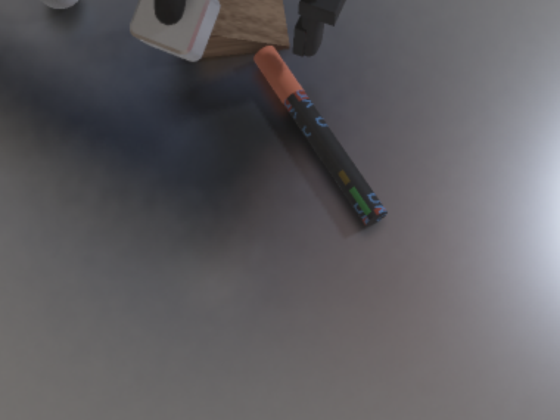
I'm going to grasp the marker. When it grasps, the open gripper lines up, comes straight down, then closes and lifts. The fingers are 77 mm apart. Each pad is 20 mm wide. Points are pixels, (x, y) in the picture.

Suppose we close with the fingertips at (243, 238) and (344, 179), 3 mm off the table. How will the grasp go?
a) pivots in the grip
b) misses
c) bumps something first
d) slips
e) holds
c
